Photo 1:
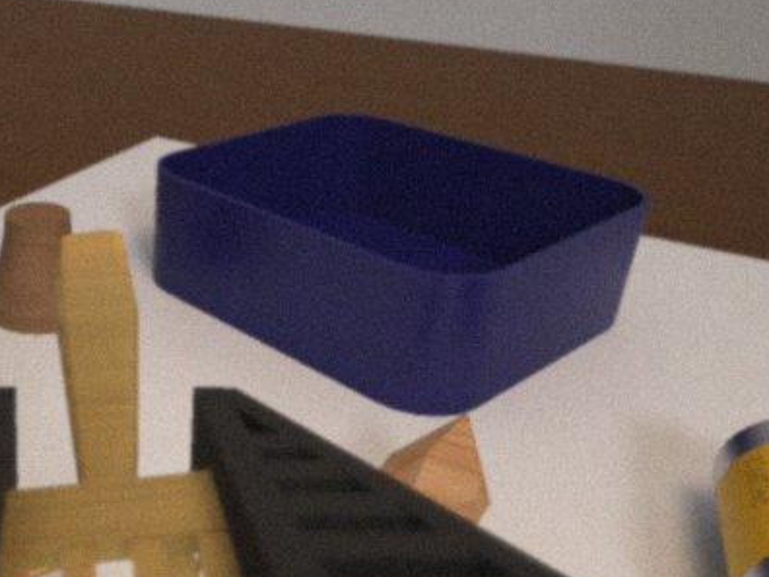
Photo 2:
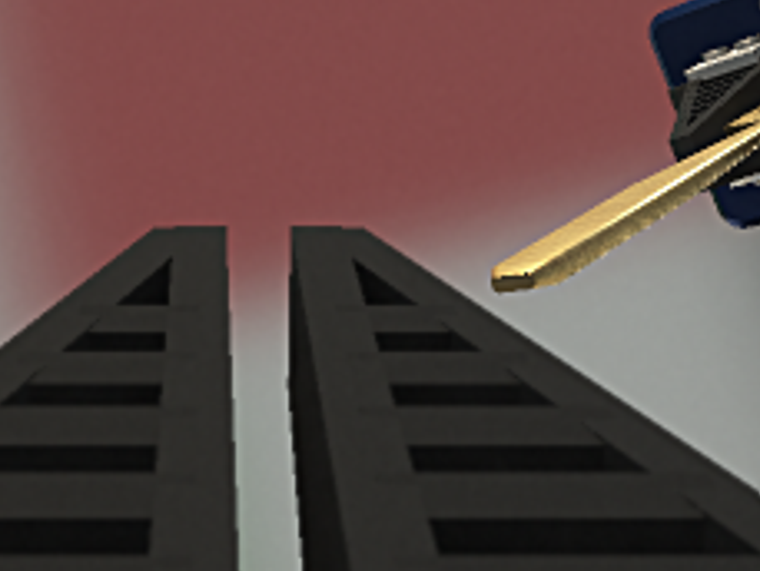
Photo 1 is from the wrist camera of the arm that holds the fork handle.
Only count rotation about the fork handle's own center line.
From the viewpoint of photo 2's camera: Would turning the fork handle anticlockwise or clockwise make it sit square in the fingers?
anticlockwise

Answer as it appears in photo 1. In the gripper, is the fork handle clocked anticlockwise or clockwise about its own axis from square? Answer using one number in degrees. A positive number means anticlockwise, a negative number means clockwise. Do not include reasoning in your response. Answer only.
6.4

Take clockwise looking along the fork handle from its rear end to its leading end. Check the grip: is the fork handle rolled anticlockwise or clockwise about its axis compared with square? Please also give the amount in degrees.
anticlockwise, 6.4°

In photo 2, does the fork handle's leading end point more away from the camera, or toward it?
toward
